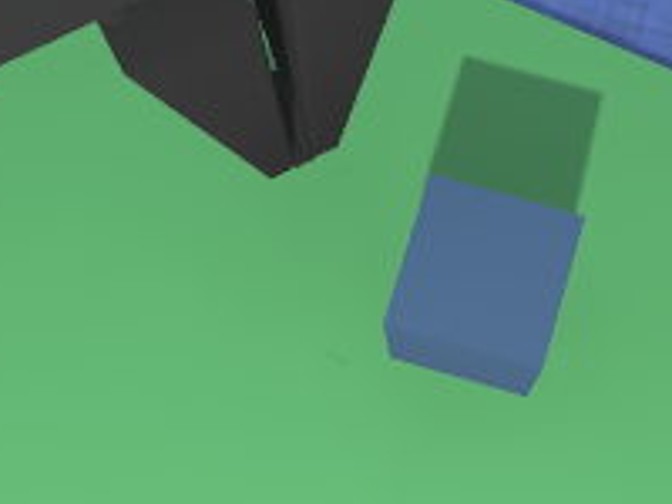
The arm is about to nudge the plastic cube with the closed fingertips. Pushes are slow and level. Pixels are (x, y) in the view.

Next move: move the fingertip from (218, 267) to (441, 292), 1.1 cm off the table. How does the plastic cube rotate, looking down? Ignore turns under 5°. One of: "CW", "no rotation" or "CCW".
no rotation
